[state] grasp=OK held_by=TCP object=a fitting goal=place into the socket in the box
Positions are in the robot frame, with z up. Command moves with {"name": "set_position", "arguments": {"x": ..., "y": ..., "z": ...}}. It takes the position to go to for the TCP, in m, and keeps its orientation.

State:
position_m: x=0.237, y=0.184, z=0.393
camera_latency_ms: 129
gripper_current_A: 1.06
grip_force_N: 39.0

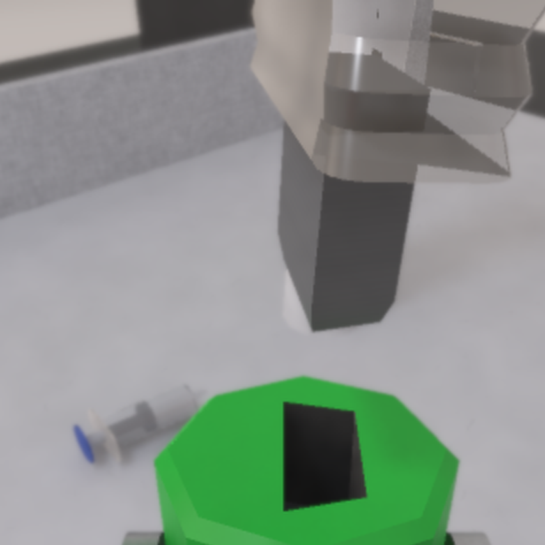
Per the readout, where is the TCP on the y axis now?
0.184 m

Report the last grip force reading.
39.0 N
